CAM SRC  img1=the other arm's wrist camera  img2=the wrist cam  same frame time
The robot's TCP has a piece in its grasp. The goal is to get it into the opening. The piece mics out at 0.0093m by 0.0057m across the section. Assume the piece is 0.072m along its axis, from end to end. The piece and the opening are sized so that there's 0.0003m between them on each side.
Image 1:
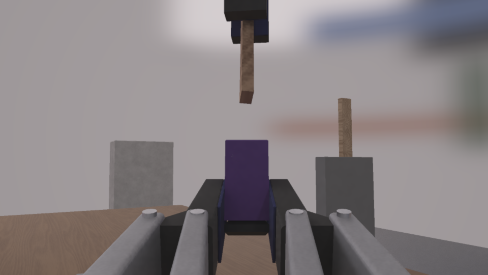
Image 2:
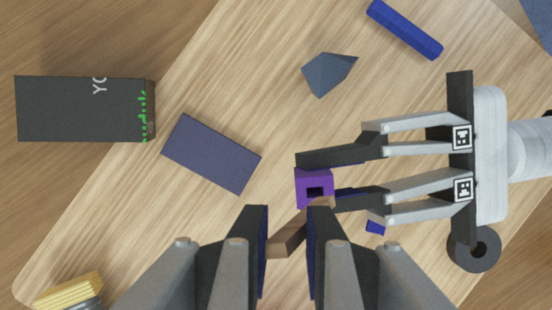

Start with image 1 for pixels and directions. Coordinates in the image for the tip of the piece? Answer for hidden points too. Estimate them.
(246, 97)
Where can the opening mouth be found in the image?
(246, 144)
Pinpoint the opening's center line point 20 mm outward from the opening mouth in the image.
(246, 103)
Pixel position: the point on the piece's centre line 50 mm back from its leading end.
(247, 24)
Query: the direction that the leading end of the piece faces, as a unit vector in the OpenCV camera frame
[0.00, 0.85, -0.53]
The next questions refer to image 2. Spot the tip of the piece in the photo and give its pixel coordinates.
(326, 201)
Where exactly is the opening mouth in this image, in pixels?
(315, 192)
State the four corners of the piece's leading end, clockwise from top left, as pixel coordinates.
(316, 196), (333, 194), (335, 205), (318, 207)
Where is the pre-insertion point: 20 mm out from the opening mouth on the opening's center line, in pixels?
(317, 200)
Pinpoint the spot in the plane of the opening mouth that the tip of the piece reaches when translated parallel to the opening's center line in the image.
(322, 191)
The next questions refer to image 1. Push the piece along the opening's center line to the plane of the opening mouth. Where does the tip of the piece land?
(246, 142)
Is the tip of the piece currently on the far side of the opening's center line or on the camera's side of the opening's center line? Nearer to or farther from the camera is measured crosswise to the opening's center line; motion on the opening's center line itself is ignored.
camera's side
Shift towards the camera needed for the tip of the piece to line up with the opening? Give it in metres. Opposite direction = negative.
-0.0044
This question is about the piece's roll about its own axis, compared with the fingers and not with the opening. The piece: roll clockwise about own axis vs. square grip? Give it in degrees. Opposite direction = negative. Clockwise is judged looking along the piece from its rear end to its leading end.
-13
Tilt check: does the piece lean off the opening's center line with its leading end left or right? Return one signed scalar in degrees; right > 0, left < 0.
0
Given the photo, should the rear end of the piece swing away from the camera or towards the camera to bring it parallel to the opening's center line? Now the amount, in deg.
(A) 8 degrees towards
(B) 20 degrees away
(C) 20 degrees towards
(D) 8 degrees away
C
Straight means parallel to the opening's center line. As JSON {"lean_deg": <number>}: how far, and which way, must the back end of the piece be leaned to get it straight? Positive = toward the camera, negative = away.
{"lean_deg": 20}
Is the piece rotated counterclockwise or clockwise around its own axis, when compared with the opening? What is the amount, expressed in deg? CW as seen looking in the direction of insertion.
counterclockwise, 7 degrees
